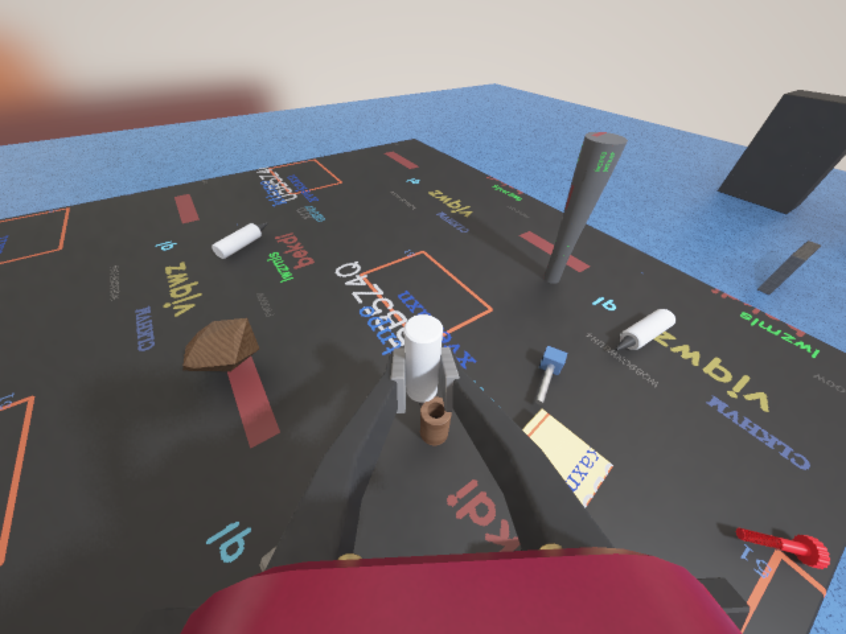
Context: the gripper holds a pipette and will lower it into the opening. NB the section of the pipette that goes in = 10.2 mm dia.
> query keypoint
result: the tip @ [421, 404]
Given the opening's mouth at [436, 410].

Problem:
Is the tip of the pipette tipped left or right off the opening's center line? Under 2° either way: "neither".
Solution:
neither
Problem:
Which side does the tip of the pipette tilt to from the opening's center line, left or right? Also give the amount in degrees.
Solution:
0°
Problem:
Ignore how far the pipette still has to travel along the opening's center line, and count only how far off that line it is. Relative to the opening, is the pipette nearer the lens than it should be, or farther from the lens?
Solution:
Farther
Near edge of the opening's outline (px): [435, 418]
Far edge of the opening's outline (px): [436, 402]
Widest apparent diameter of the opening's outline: 18 px
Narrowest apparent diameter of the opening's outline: 16 px
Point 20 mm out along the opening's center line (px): [437, 393]
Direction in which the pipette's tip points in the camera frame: [-0.02, 0.70, 0.71]
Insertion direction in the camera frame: [-0.02, 0.70, 0.71]
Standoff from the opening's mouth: 2.7 mm
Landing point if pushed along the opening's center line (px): [421, 407]
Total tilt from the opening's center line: 0°
